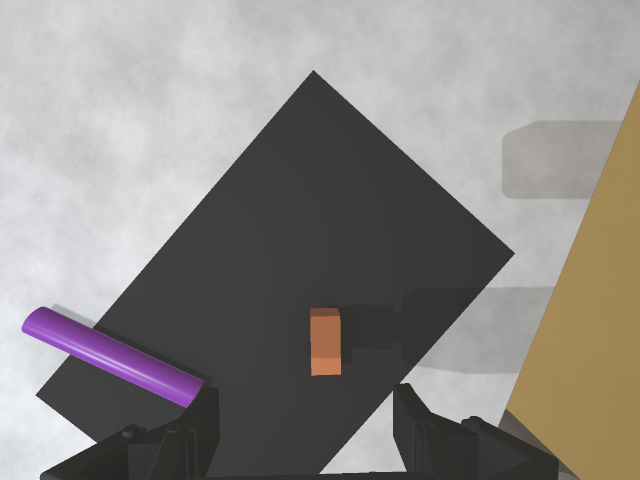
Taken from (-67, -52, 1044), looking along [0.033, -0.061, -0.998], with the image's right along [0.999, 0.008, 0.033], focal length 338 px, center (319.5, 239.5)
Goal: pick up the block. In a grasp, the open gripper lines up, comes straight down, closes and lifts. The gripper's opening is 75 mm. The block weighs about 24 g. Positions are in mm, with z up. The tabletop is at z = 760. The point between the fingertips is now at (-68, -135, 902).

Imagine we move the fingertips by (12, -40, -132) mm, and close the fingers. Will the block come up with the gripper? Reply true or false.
true
